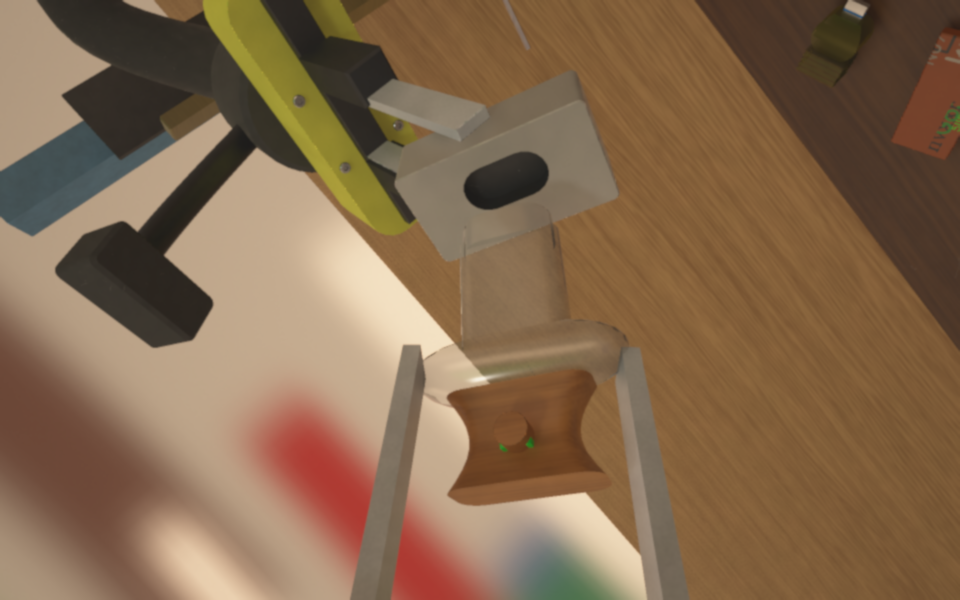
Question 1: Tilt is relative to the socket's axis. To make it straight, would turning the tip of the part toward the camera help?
No
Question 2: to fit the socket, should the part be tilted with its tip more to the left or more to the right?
right
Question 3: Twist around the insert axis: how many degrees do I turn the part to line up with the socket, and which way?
6.2°, counterclockwise
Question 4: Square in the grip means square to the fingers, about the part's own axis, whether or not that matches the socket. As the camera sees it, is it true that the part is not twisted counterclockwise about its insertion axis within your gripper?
No
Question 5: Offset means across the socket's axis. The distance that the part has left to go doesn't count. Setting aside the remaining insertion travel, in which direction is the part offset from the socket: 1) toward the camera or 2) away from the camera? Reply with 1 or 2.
2
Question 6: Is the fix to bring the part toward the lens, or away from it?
Toward the lens, 3.6 mm.
